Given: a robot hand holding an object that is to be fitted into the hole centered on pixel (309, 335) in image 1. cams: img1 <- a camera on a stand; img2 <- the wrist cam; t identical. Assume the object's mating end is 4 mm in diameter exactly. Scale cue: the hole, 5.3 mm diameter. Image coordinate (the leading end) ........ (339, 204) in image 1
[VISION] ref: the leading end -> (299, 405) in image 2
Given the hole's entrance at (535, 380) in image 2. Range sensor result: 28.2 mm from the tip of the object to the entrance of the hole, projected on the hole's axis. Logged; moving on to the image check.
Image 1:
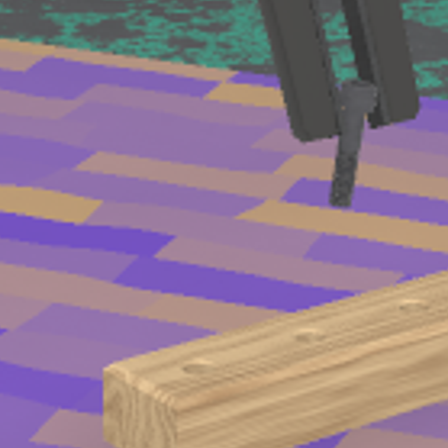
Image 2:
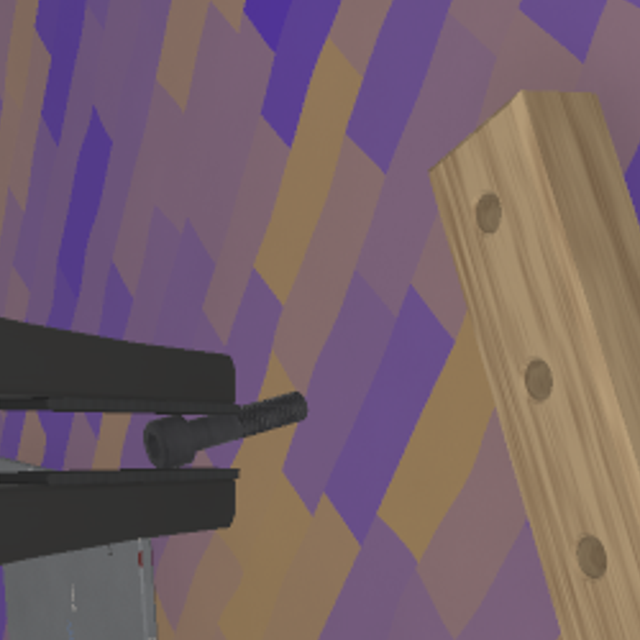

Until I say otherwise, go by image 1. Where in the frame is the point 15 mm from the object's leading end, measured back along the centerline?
(353, 117)
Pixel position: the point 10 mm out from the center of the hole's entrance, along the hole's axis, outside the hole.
(310, 281)
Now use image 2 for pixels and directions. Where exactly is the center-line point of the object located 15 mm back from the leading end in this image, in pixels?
(196, 435)
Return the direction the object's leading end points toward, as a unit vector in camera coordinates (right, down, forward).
[0.84, -0.25, 0.48]
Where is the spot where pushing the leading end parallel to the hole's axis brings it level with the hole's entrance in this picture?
(475, 386)
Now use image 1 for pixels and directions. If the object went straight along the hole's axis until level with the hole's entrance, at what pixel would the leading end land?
(336, 361)
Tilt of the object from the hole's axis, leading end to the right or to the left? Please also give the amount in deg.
8° left
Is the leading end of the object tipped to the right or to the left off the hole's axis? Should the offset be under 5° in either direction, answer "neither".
Left
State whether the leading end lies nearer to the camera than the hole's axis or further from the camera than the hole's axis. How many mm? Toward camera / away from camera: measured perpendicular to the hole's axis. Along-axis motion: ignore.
11.3 mm nearer
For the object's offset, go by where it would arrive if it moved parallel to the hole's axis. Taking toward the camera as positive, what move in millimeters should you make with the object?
-11.3 mm
